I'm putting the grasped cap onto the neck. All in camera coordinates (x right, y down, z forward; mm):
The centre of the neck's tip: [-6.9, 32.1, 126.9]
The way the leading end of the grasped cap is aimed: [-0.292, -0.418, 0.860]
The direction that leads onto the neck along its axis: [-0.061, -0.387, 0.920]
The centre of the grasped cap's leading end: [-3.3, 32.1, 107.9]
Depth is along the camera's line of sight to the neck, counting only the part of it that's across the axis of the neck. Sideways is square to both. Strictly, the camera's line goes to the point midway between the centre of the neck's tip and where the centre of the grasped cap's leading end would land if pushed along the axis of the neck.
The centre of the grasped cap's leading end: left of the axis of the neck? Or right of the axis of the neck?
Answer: right
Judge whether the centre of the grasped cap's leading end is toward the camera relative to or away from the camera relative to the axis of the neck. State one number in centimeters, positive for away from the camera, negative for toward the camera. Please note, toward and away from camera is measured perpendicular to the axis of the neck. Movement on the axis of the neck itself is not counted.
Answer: -0.73
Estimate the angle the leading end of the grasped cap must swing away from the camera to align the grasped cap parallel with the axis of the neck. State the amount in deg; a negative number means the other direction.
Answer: +3.2
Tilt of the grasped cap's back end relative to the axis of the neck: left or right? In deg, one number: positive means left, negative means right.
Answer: -13.5
